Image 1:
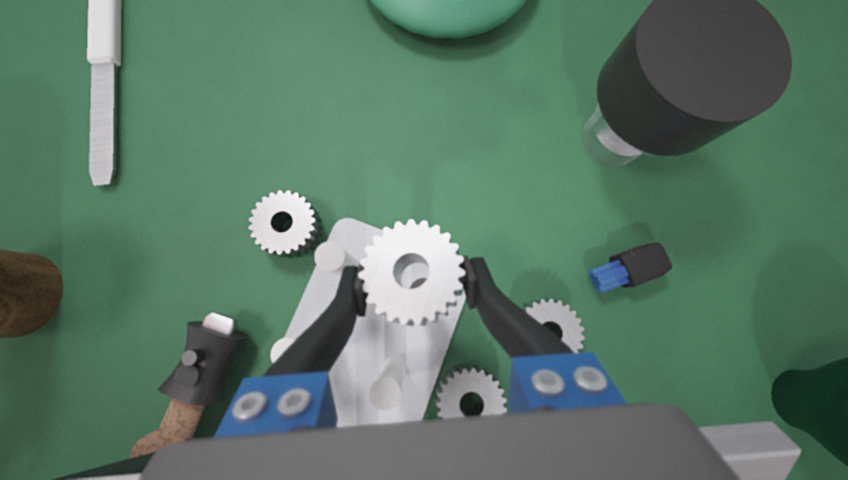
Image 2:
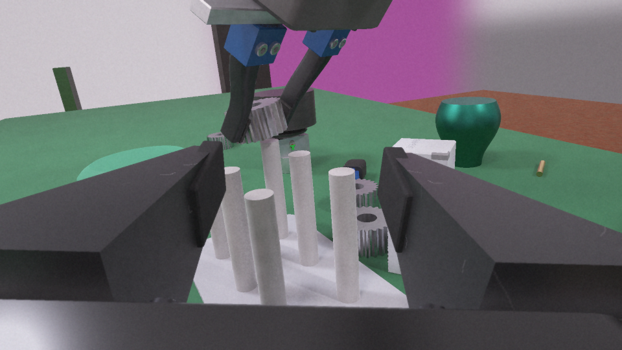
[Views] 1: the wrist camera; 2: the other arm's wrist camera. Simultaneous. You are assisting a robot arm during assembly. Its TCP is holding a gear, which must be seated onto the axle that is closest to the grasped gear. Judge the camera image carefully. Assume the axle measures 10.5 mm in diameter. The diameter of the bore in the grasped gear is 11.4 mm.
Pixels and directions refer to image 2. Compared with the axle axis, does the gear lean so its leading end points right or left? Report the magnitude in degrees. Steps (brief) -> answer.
Leading end at [260, 133]
10 mm back along its center line: [255, 116]
If it were straight, that would be at [258, 116]
The difference has a component of 2.8 px left
At about 1.83 px/mm, that's 2.8 / 1.83 = 1.5 mm
Its upper end leans asin(1.5 / 10) = 9° that way, so its leading end points right
So: 9 degrees right
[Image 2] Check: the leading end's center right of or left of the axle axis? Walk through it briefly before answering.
Leading end at [260, 133], axle at [269, 140]
Gap along the axis ≈ 4.0 mm
Pushed straight on, it lands at [261, 140]
Its miss has a component of 7.9 px left
Scale that way ≈ 1.79 px/mm
Offset = 7.9 / 1.79 = 4.4 mm
So: left
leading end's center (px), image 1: [417, 279]
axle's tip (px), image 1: [423, 292]
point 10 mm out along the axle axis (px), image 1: [424, 291]
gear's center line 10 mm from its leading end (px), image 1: [413, 274]
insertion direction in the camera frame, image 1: [-0.02, 0.18, 0.98]
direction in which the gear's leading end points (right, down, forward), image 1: [0.11, 0.26, 0.96]
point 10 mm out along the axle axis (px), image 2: [267, 123]
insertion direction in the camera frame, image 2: [0.08, 0.94, 0.33]
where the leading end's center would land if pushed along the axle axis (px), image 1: [417, 280]
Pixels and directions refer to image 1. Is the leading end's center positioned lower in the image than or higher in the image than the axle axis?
higher
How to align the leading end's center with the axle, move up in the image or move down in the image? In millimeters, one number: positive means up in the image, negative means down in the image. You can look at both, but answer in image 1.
-4.3
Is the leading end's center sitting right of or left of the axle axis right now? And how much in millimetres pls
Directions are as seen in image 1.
2.0 mm left
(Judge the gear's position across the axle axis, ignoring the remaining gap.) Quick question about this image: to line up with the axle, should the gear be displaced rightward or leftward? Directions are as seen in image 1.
It should be displaced rightward.
